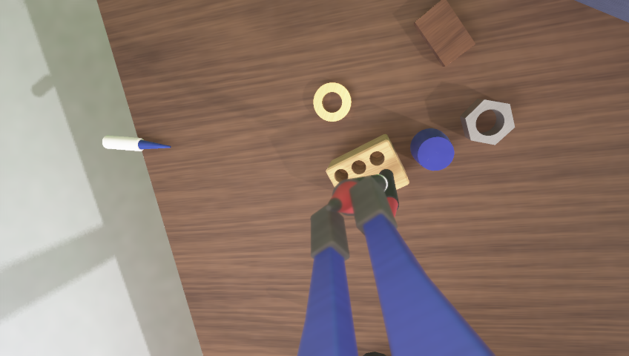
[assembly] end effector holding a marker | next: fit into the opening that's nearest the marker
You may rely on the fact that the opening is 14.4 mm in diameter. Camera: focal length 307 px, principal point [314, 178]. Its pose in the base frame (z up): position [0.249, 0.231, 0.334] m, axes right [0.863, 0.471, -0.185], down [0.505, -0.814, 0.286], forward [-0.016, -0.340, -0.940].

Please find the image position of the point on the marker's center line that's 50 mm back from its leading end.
[369, 187]

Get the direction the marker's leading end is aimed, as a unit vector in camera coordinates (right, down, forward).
[0.29, -0.03, 0.96]

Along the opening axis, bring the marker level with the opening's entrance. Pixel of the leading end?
[377, 158]

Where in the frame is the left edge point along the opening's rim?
[369, 158]

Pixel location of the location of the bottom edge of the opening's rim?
[376, 165]

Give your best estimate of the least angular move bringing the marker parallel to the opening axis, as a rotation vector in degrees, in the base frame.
[10, 13, 0]

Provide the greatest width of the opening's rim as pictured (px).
15 px

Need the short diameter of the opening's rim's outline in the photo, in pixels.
14 px

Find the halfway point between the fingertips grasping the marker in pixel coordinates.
[346, 204]

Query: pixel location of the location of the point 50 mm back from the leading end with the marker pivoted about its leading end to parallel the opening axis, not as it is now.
[378, 210]

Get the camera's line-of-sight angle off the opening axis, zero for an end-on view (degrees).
13.1 degrees

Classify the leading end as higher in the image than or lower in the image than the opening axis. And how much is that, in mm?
0 mm

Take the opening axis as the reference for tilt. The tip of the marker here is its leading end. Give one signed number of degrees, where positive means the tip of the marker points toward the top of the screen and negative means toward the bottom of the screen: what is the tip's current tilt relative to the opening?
-14.6

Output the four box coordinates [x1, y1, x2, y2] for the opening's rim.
[369, 151, 384, 165]

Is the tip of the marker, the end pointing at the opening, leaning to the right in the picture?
Yes

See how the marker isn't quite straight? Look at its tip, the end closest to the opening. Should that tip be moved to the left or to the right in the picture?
Left

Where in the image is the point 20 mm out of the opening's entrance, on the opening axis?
[377, 163]

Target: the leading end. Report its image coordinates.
[377, 183]

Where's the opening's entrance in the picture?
[377, 158]

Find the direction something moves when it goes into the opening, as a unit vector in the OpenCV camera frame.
[0.18, -0.29, 0.94]
